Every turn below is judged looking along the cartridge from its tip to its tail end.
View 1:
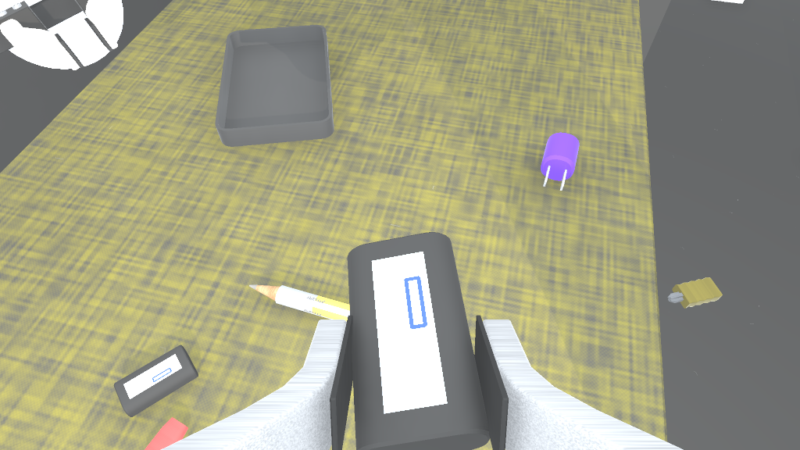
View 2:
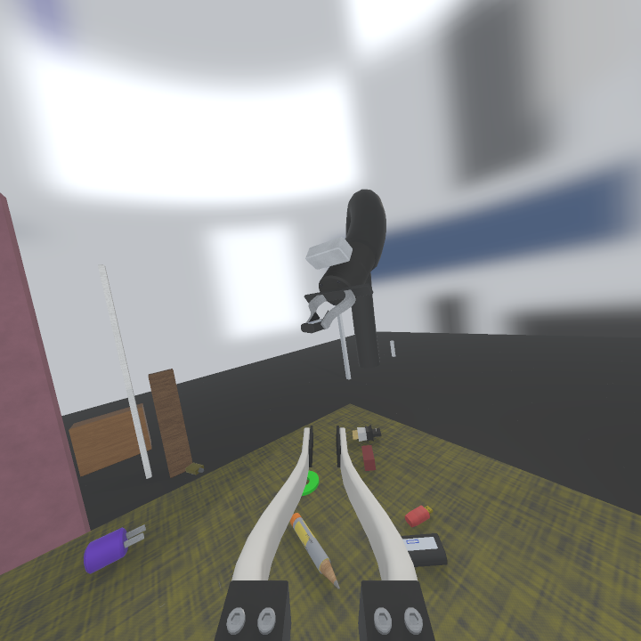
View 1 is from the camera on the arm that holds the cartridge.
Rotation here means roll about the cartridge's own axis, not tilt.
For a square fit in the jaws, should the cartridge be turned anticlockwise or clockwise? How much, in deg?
10 degrees anticlockwise
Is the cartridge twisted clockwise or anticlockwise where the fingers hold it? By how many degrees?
10 degrees clockwise
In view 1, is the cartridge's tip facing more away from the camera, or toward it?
Away
